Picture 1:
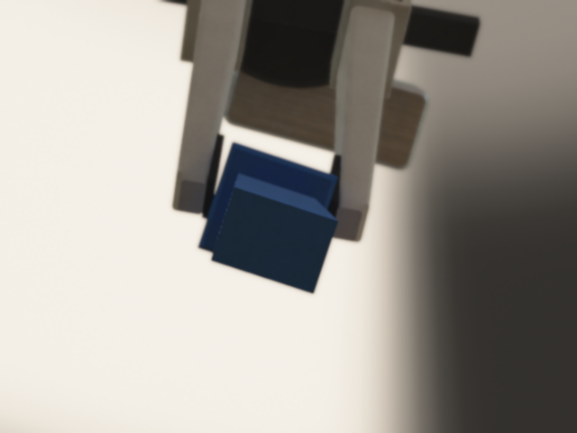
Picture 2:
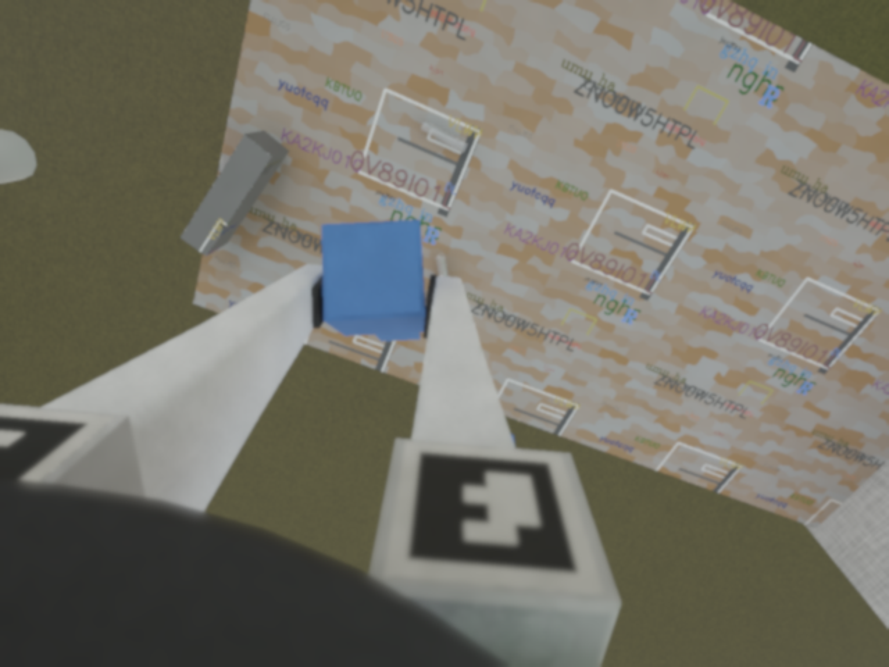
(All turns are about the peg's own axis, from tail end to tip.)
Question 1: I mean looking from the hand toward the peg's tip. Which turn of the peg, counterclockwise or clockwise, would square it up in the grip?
Clockwise
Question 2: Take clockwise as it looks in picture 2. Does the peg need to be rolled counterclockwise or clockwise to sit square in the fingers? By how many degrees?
Clockwise, 8°
